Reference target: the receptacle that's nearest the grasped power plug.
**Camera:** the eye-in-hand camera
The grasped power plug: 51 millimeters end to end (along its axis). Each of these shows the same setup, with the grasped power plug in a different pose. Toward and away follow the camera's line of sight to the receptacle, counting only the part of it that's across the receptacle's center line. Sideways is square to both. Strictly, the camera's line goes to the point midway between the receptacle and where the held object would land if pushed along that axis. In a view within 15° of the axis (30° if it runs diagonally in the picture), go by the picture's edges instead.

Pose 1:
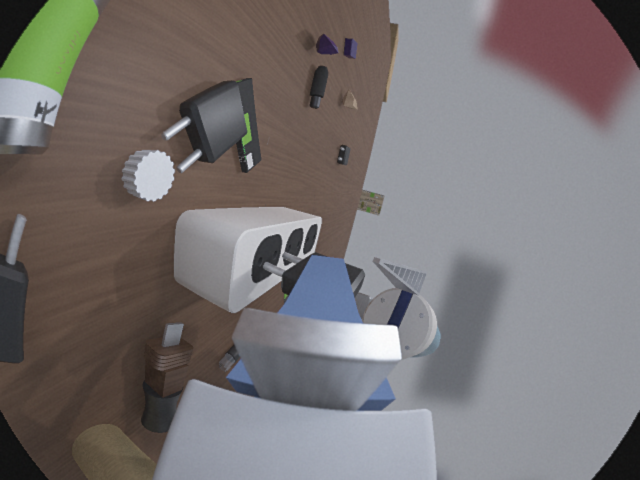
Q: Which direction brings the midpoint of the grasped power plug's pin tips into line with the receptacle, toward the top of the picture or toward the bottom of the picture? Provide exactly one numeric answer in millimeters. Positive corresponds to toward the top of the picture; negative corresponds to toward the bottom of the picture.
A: -0.4

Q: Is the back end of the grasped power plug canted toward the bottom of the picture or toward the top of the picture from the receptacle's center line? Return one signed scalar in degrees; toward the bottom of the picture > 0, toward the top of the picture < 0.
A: 3

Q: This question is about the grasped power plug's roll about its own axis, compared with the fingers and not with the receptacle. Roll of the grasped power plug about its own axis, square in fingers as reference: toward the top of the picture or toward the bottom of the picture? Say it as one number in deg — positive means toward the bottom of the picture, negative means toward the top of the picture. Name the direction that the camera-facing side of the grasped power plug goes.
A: -14

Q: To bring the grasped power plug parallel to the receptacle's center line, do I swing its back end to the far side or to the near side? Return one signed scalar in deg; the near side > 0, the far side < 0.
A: -7

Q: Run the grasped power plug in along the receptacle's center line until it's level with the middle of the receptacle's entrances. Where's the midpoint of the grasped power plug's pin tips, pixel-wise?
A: [268, 257]

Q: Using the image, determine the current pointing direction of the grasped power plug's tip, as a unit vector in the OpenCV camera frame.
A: [-0.89, -0.31, 0.35]

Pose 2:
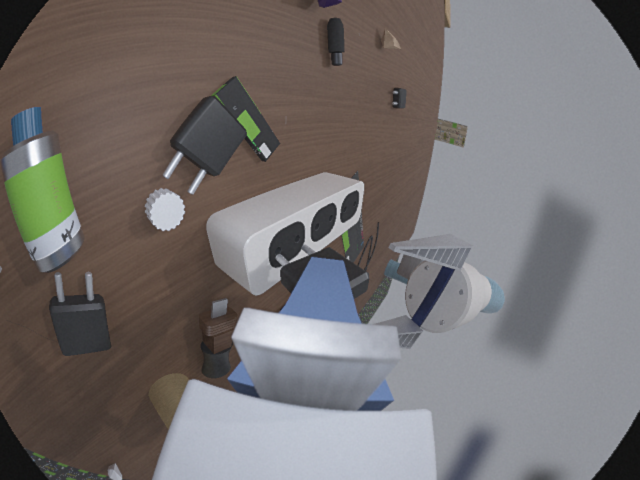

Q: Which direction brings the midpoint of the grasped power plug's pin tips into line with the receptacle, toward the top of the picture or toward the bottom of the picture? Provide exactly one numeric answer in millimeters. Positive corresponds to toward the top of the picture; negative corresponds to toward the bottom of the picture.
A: 3.2

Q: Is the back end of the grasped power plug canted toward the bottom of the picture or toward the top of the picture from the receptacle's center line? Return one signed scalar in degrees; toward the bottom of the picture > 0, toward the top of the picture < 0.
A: 9

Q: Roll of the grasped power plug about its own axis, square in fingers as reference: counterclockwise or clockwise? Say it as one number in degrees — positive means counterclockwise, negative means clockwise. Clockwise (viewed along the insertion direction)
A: 1

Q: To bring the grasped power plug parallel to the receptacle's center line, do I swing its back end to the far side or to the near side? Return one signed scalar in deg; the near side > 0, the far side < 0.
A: -14

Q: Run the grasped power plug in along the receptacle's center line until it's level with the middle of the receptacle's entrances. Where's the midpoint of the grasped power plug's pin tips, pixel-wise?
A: [283, 247]

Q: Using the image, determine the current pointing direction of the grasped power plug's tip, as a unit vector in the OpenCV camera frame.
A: [-0.61, -0.41, 0.68]

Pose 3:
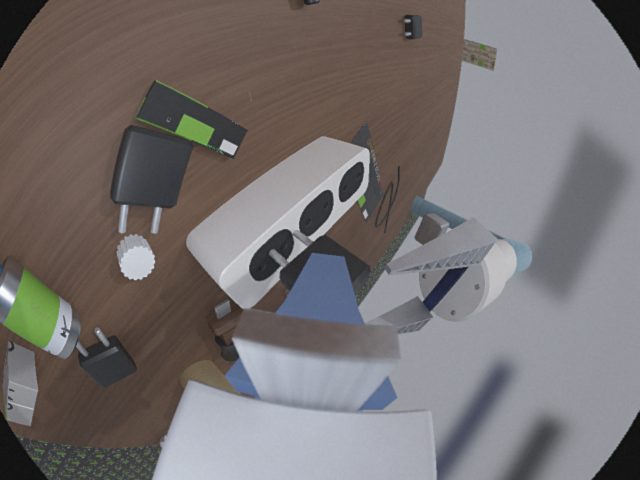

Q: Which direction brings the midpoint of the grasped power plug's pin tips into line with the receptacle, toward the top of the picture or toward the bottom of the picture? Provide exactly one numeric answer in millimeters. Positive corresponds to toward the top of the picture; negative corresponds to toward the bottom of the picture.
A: -10.4

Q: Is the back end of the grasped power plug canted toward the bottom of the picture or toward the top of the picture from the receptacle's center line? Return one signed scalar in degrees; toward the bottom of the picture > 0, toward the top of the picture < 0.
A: 5

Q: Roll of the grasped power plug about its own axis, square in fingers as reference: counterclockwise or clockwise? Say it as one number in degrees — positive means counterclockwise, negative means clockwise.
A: 19

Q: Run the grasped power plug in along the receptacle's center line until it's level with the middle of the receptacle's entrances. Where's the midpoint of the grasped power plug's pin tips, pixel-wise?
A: [281, 240]

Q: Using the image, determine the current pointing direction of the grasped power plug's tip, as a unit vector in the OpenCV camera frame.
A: [-0.73, -0.53, 0.44]
